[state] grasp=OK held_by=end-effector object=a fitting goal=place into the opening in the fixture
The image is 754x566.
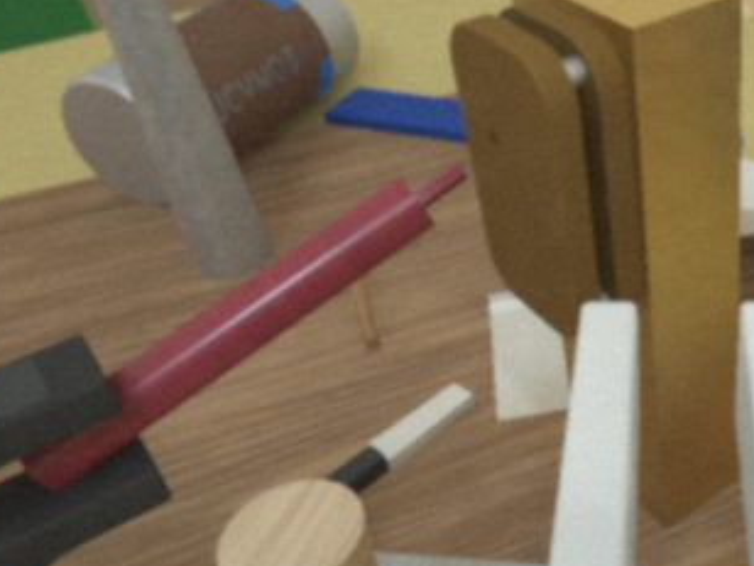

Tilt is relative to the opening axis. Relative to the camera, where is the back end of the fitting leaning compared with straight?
Away from the camera
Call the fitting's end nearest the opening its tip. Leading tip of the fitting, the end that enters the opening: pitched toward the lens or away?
Toward the lens
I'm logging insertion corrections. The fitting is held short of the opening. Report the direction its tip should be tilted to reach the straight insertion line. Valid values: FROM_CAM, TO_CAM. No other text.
FROM_CAM
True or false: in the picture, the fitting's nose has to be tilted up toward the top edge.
False
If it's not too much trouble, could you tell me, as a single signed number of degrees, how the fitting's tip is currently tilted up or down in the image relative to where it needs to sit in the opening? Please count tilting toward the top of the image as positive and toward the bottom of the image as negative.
+13°
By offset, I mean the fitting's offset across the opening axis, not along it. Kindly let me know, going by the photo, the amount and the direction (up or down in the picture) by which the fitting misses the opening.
Down, 2.4 mm
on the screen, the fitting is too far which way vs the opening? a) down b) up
a
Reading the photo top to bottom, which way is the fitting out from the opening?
Toward the bottom
